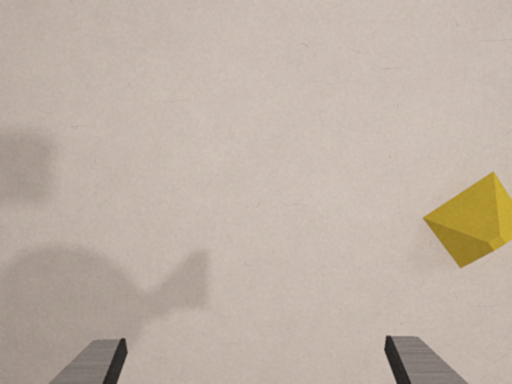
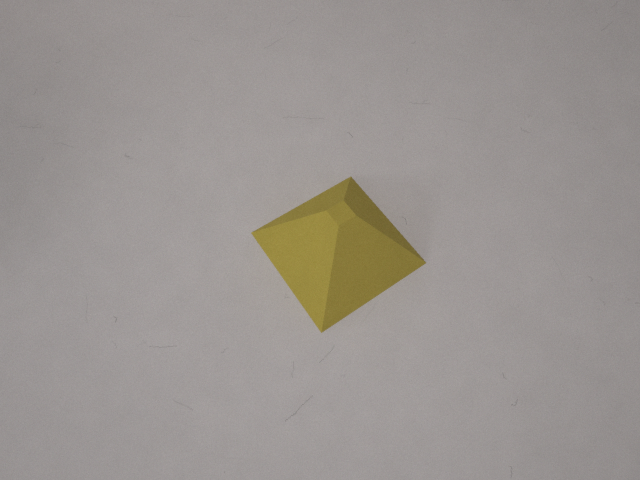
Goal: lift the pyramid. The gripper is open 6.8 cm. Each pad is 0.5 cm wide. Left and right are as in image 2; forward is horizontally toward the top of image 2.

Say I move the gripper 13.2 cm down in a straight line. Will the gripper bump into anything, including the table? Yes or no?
No
